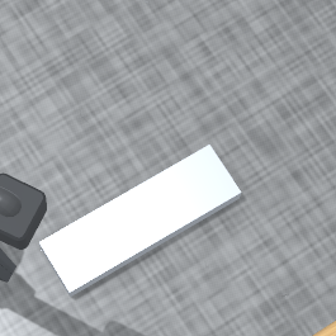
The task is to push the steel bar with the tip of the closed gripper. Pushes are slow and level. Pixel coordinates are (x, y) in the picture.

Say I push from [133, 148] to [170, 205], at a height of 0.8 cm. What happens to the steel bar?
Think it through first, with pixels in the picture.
In the picture, it goes mostly down.
The center of mass is at [140, 220].
The push's line passes right of the center of mass.
Pushing down, right of the center of mass, turns it clockwise.
Answer: It slides, and turns clockwise by about 20° (seen from above).
